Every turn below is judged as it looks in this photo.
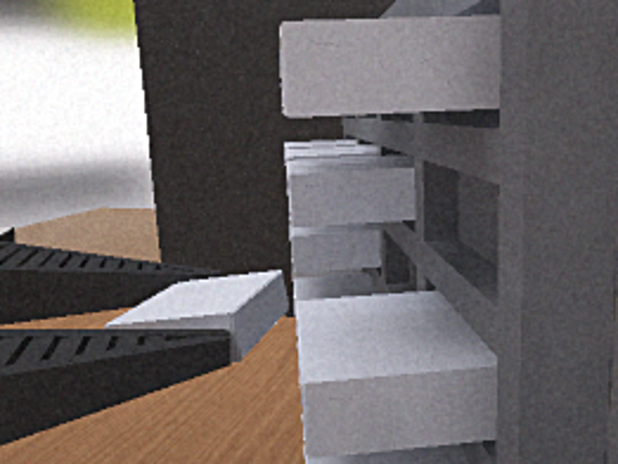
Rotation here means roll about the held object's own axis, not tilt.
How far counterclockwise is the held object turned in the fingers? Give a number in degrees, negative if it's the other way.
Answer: -5
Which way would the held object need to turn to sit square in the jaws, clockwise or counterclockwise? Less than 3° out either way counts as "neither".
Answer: counterclockwise
